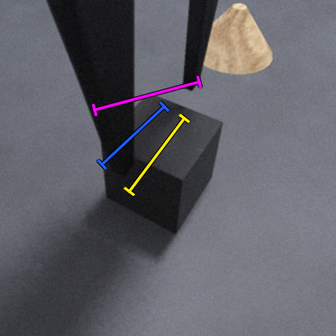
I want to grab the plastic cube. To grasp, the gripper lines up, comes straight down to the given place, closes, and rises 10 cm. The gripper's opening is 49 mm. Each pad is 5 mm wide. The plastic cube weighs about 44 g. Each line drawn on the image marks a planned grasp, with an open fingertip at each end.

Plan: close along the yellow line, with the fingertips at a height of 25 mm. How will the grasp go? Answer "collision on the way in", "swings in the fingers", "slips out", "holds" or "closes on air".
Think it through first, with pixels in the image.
Open fingertips: [129, 191] and [184, 118]
Way in: clear.
The fingers overlap it by 12 mm from their tips.
Width at the pads: 36 mm
Once gripped, the pads press on it head-on.
Weight: about 44 g
Center of mass: [162, 161], 1 mm horizontally from the middle of where it's gripped
The pads can hold that.
Answer: holds
